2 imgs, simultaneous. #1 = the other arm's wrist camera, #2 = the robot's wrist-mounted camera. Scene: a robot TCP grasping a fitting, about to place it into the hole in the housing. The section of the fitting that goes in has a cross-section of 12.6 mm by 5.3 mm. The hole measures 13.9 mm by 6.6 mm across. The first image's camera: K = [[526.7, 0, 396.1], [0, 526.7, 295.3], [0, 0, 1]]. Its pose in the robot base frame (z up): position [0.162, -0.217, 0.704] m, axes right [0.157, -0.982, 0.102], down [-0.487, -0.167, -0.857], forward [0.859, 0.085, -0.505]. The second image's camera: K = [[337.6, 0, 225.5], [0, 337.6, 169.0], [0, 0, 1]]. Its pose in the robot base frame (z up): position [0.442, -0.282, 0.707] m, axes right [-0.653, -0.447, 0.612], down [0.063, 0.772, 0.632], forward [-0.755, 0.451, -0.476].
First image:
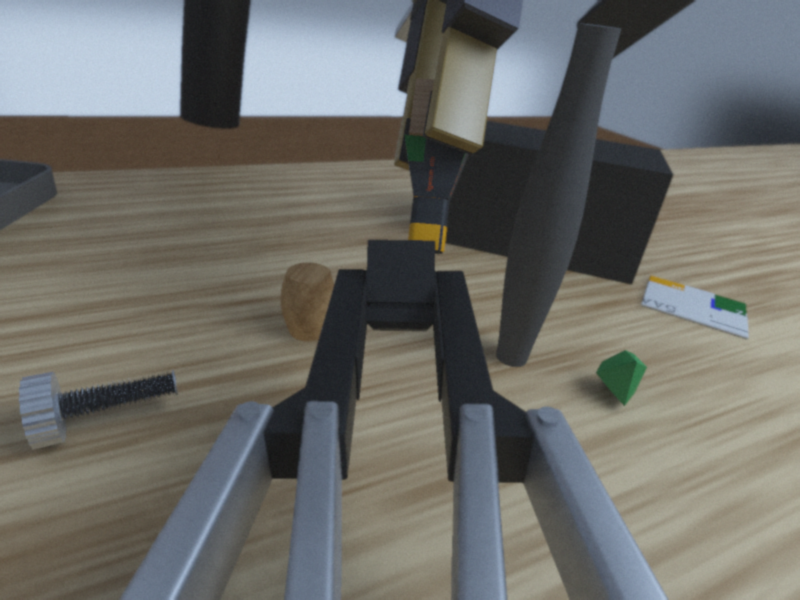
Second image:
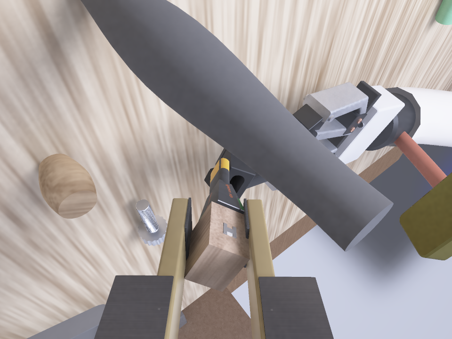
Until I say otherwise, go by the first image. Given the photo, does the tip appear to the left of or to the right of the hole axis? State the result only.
right
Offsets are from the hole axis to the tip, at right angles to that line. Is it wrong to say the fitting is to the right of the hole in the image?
No
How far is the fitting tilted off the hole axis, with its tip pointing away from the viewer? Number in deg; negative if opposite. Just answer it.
-4
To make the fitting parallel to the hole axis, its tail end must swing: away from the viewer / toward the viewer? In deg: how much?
4° toward
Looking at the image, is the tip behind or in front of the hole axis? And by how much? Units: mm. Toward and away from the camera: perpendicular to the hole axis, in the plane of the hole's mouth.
12 mm behind
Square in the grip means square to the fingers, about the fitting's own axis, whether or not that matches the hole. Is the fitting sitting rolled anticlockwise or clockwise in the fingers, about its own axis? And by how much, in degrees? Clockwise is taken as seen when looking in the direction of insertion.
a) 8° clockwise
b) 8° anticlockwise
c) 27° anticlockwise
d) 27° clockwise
d
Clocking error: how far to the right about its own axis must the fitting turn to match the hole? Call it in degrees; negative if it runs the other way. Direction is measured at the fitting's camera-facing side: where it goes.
4
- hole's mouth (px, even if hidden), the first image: [401, 244]
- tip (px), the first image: [425, 251]
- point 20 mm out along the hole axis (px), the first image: [402, 183]
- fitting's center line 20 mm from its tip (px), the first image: [431, 195]
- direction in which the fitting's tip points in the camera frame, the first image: [-0.12, 0.97, -0.20]
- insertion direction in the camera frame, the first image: [-0.02, 0.99, -0.14]
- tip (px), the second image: [220, 168]
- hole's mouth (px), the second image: [234, 185]
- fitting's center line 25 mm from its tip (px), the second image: [218, 201]
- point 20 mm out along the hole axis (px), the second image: [235, 215]
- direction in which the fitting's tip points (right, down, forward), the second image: [0.01, -0.56, 0.83]
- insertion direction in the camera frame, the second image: [-0.01, -0.66, 0.76]
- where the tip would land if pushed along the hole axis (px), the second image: [220, 167]
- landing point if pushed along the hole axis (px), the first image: [425, 253]
